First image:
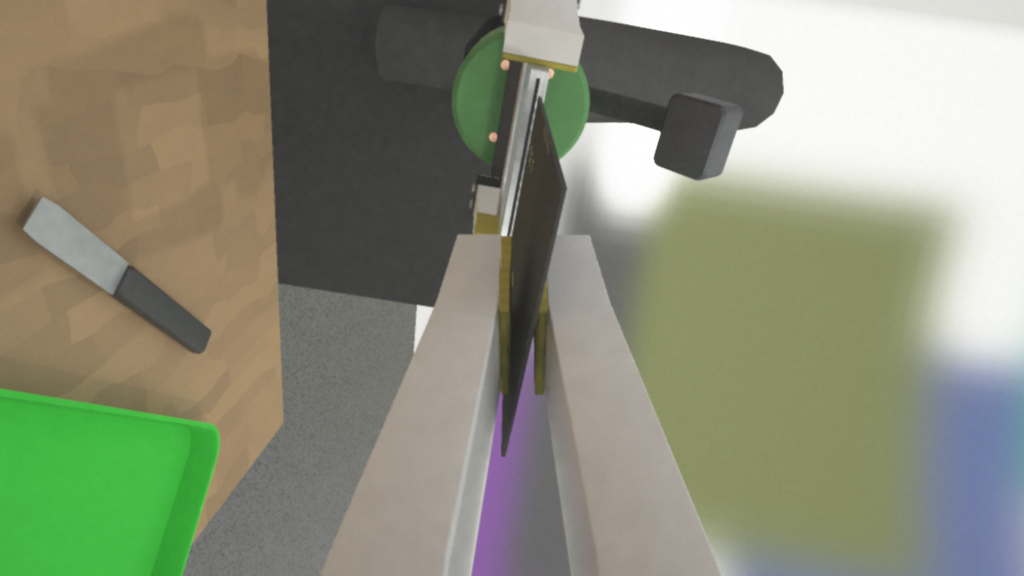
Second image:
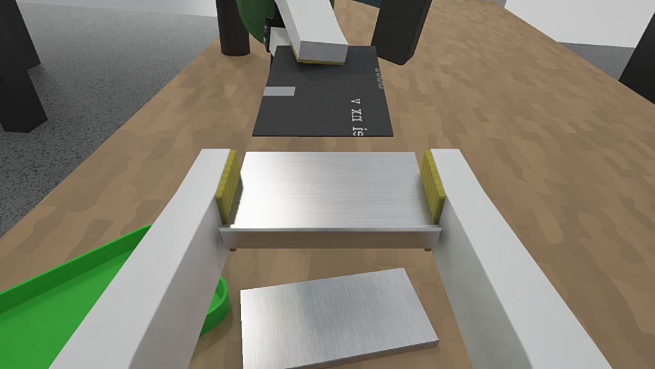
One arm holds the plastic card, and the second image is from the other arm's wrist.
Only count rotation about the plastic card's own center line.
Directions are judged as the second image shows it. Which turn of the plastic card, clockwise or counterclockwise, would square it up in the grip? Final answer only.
clockwise
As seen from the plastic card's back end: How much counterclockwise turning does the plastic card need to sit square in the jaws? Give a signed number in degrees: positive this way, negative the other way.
10
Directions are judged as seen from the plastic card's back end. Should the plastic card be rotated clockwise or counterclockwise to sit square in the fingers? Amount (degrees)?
10° counterclockwise
